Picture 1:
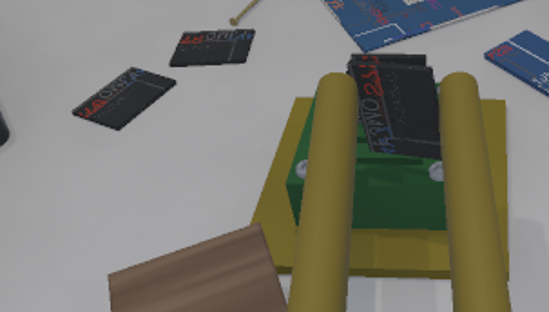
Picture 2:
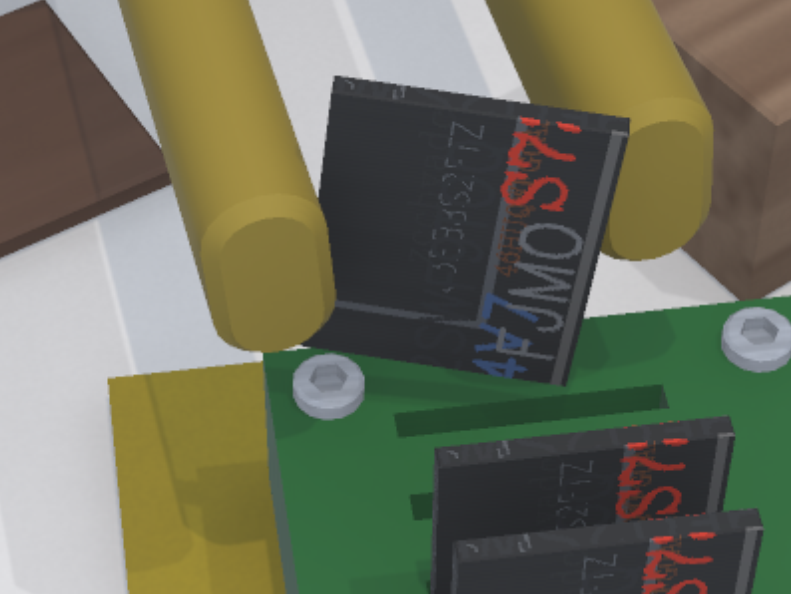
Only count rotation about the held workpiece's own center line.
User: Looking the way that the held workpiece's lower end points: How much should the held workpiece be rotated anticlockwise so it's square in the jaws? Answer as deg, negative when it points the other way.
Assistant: 21
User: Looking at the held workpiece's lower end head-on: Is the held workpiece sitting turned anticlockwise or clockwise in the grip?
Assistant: Anticlockwise
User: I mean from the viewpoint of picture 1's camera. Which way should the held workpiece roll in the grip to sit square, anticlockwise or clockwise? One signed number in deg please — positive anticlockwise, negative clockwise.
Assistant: 21
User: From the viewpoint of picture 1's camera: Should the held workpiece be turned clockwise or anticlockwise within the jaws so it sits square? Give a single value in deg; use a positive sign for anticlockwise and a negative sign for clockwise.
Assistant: 21
